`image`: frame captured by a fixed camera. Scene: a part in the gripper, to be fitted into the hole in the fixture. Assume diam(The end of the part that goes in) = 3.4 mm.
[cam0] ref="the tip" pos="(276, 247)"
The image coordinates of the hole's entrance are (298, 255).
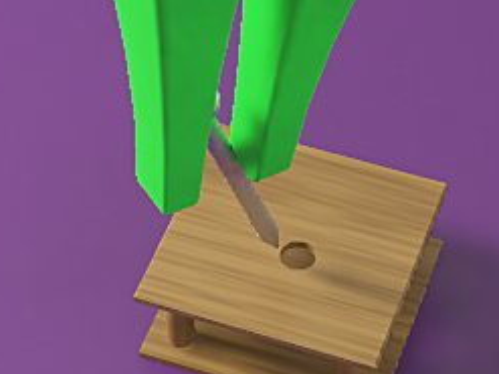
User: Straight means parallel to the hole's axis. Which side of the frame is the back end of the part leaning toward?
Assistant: Left

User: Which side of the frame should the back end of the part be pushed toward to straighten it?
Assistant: Right

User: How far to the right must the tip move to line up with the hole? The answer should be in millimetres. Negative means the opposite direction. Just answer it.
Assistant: 3

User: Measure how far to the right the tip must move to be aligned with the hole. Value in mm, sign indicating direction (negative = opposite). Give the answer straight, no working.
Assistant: 3

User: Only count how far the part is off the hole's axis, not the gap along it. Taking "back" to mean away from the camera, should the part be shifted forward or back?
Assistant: back

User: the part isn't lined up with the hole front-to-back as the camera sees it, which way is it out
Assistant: forward, toward the camera

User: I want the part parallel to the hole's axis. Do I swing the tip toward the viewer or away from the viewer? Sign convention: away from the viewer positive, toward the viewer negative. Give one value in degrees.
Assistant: -10
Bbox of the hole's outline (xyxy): [279, 241, 316, 270]
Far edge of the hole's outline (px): (298, 241)
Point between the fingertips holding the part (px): (213, 178)
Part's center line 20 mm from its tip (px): (243, 189)
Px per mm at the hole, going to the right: 6.1
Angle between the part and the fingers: 26°
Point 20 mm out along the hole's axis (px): (298, 177)
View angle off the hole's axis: 37°
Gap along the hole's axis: 3 mm
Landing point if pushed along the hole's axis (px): (276, 259)
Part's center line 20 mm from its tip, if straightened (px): (276, 168)
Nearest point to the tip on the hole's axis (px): (298, 243)
